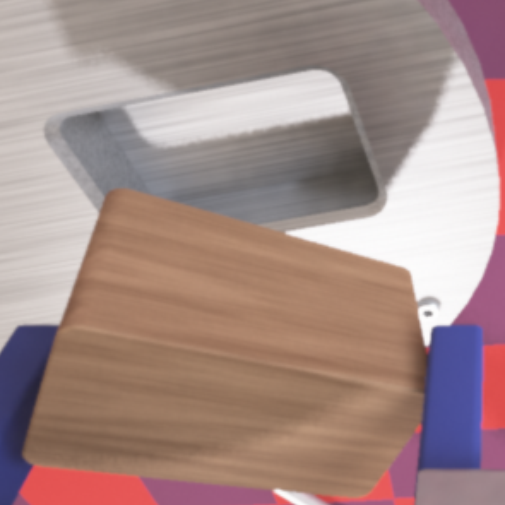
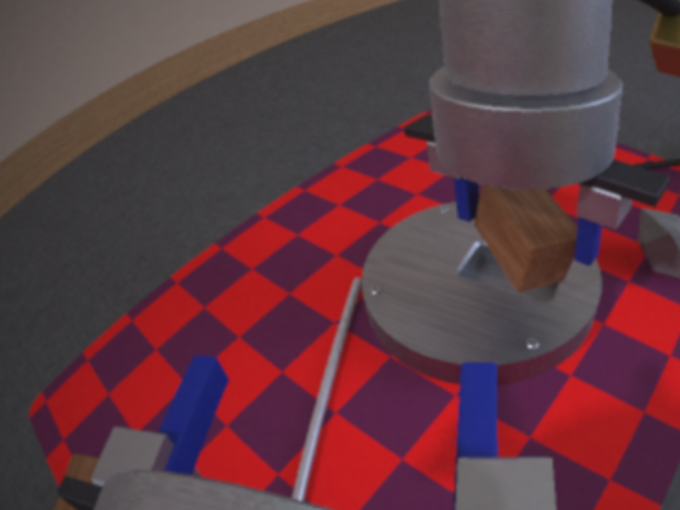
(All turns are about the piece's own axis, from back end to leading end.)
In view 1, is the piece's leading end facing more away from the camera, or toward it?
Away
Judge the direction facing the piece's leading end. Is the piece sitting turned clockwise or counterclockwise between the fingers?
Counterclockwise
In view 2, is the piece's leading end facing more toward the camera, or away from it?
Away
